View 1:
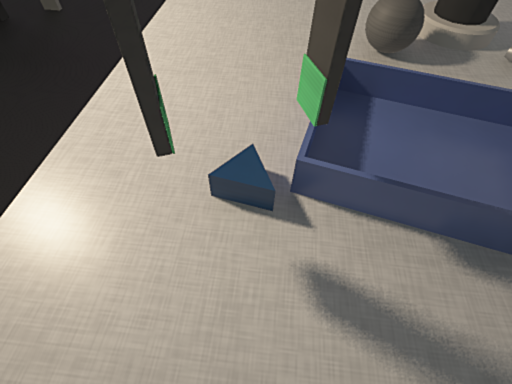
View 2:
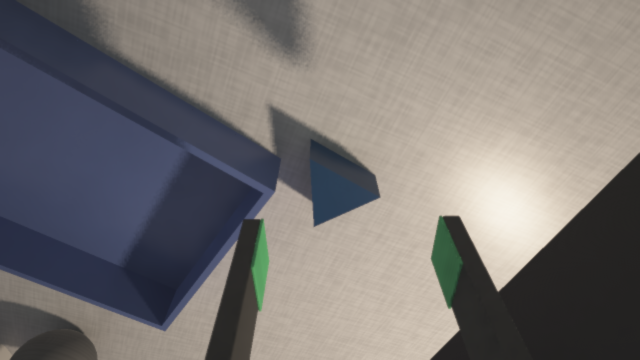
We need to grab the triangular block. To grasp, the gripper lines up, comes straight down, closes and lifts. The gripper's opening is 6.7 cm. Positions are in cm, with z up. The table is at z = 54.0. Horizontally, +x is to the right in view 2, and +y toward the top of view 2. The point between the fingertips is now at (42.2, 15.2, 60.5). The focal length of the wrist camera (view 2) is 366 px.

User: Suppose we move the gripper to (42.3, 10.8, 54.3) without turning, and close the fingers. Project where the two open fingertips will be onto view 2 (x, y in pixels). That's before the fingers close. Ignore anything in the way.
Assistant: (286, 224) and (396, 222)

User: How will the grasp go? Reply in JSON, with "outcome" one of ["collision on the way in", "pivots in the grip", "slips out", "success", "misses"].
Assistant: {"outcome": "misses"}
